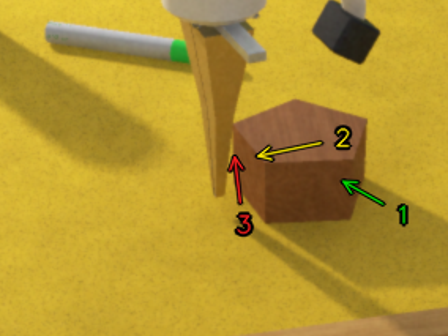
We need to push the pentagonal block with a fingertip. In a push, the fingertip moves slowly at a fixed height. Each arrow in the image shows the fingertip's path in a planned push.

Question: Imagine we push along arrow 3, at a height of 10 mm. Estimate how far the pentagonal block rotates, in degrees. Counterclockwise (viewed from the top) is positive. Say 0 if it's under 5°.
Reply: -12
